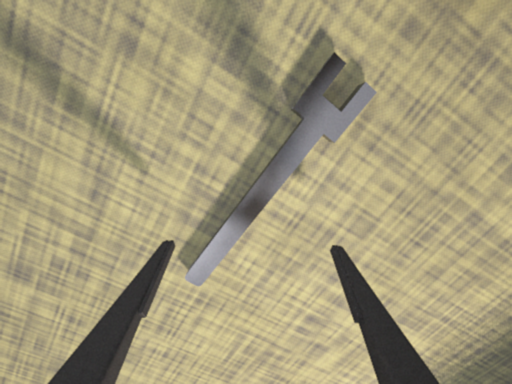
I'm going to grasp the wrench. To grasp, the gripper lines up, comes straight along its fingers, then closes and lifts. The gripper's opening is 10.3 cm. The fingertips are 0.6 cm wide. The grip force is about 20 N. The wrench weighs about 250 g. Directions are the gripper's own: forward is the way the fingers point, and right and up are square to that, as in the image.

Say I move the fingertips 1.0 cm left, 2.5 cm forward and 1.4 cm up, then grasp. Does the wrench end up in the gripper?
No.

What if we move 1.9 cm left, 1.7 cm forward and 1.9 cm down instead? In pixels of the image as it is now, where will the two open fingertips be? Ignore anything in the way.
(164, 239) and (293, 243)

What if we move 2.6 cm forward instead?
(186, 214) and (320, 218)

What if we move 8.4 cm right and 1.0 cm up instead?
(304, 237) and (466, 242)
